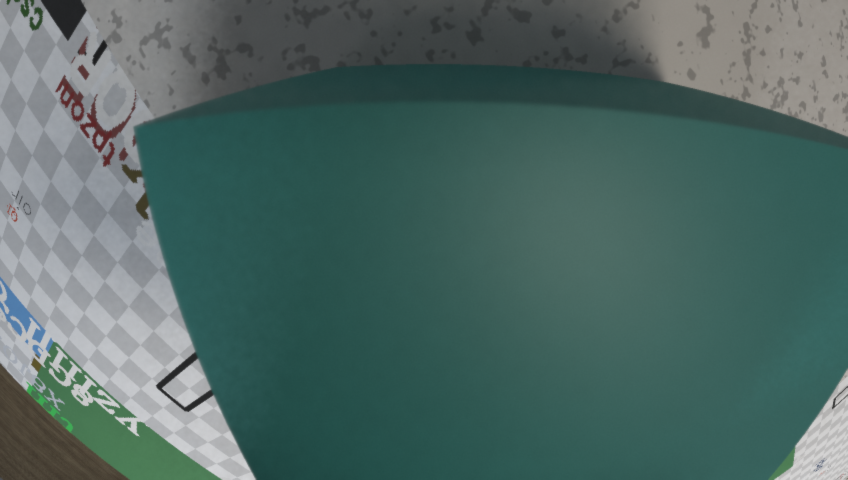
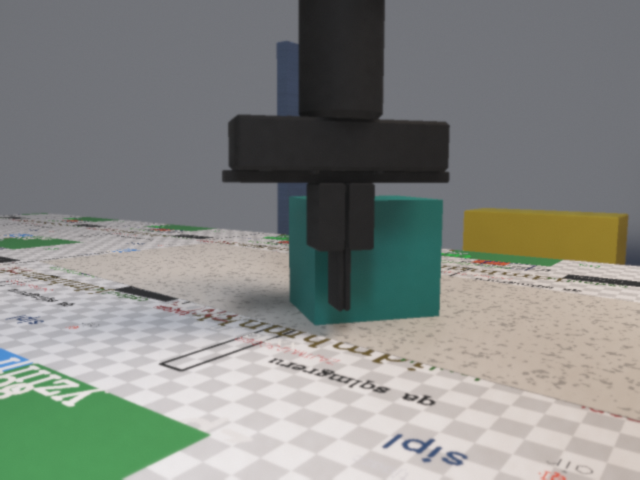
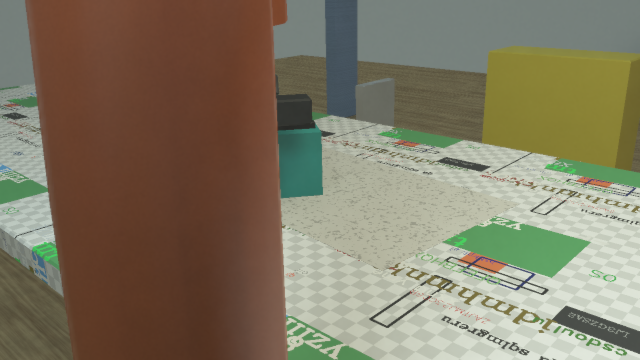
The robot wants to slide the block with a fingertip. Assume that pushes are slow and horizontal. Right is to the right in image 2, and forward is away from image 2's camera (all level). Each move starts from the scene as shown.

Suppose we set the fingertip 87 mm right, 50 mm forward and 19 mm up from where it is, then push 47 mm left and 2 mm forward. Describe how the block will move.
It slides along with almost no turn.

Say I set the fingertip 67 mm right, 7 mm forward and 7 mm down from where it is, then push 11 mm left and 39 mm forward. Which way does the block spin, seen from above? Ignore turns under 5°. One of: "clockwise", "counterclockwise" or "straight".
counterclockwise

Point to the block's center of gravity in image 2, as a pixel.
(361, 253)

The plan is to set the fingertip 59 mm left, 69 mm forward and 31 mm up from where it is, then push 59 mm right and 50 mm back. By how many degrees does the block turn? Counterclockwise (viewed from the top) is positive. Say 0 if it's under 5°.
23
